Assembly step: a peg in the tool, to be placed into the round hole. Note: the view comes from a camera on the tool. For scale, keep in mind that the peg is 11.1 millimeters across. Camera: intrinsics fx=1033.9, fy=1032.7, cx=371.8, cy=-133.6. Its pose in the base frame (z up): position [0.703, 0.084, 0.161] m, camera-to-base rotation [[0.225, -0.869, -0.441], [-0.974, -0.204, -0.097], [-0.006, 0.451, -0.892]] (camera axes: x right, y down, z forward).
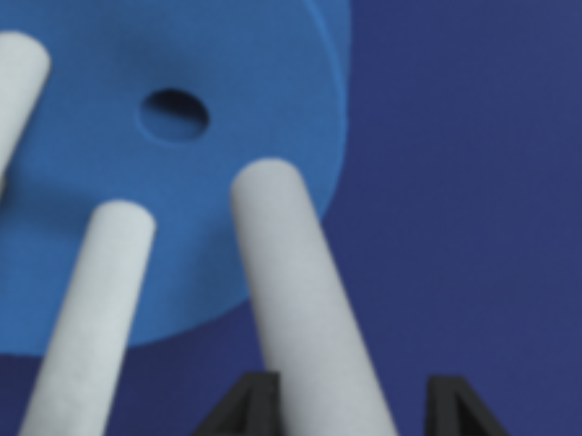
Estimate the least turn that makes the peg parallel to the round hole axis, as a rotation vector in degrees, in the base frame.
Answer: [-10, -18, 0]
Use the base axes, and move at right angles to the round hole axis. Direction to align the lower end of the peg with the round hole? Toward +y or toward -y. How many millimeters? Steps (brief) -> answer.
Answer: Move to the right ≈ -16.3 mm, along [0.01, -1.00, 0.00]
Move further from the camera ≈ 3.6 mm, along [-1.00, -0.01, 0.00]
y: -16.3 × -1.0 + 3.6 × -0.01 = 16.3 mm
So: 16.3 mm +y
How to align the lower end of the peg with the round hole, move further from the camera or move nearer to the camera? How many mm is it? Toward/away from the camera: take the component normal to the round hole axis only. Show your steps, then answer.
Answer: Tip at (265,189), round hole at (172,118)
Gap along the axis ≈ 15.9 mm
Pushed straight in, it lands at (275,118)
Its miss has a component of 17.3 px nearer to the camera
Scale that way ≈ 4.77 px/mm
Offset = 17.3 / 4.77 = 3.6 mm
So: 3.6 mm further
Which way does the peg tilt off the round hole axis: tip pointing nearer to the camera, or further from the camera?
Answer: further
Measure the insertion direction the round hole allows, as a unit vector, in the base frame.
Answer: [0.00, 0.00, -1.00]
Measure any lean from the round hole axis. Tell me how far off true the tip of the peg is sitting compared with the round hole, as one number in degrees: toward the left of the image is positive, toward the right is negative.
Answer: 10°
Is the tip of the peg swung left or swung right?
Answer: It's swung left.
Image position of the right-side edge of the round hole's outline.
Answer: (207,124)
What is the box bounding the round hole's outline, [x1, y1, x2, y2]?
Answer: [138, 90, 207, 144]
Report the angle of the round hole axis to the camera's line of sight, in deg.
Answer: 42
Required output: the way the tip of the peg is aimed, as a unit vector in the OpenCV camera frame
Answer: [-0.24, -0.18, 0.95]
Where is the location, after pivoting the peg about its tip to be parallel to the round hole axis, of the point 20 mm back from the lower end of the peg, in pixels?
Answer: (250,299)
